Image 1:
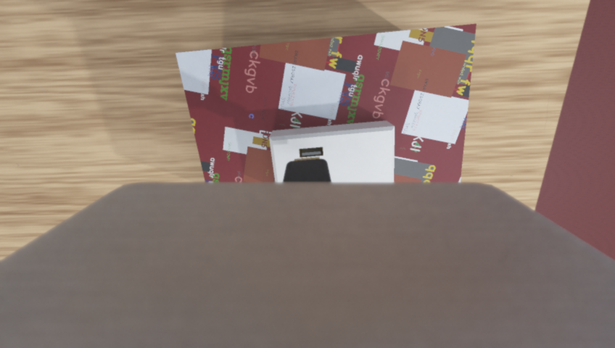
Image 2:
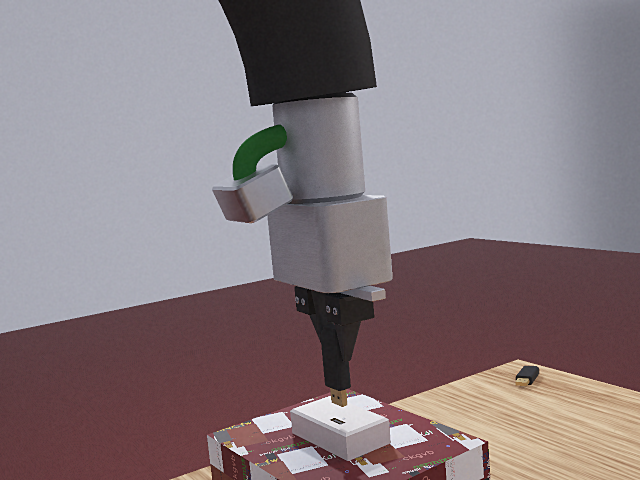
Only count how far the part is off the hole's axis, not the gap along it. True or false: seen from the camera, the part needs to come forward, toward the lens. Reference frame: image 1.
True
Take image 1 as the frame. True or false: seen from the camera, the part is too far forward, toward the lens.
False
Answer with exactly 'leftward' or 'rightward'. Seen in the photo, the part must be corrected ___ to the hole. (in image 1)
rightward
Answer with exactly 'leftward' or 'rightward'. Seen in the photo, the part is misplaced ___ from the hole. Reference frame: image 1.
leftward
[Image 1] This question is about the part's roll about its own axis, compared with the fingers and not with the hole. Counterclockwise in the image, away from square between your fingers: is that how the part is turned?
Yes
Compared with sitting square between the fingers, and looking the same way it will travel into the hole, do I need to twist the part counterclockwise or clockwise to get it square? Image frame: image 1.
clockwise
